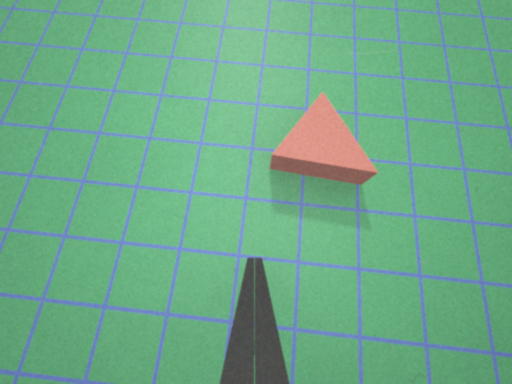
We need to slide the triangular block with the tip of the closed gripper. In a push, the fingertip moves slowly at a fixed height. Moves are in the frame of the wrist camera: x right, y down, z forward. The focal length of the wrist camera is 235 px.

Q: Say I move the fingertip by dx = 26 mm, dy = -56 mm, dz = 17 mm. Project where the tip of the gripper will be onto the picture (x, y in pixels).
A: (301, 154)

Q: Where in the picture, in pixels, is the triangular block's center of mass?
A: (318, 146)

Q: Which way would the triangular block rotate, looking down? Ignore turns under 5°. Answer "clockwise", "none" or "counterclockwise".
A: clockwise

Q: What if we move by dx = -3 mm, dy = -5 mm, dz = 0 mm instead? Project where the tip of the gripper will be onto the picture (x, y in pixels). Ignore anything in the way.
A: (249, 254)

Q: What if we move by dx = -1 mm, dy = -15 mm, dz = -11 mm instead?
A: (251, 238)
